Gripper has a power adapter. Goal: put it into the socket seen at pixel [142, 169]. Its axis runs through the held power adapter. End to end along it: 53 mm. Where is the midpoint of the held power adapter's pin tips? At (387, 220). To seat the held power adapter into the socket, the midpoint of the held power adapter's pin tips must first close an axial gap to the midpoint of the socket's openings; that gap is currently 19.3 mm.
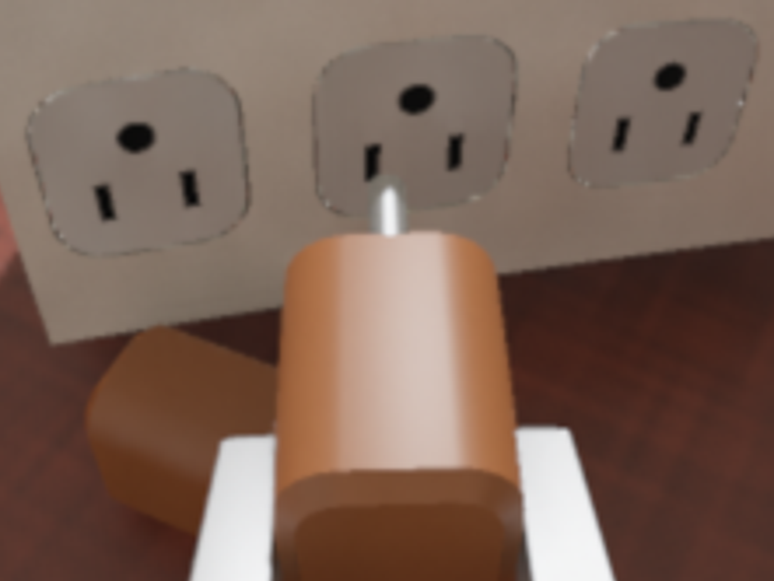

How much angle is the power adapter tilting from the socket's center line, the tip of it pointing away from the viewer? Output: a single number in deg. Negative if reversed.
+4
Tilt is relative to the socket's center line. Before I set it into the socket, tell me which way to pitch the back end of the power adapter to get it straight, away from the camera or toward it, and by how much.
Away from the camera by 4°
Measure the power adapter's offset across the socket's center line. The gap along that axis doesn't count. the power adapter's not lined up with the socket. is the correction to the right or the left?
to the left
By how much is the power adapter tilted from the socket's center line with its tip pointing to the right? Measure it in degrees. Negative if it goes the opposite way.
+11
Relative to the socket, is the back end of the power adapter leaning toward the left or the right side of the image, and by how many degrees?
Toward the left side, 11 degrees
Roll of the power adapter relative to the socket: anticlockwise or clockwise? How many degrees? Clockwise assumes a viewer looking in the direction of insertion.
anticlockwise, 1°
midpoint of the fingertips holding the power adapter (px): (395, 446)
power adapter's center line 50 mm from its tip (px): (398, 544)
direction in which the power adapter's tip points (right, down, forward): [-0.03, -0.77, 0.64]
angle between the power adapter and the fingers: 0°
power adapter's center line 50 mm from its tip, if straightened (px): (491, 547)
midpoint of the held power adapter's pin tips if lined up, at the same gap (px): (150, 262)
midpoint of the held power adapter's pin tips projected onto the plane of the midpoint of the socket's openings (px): (358, 132)
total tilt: 12°
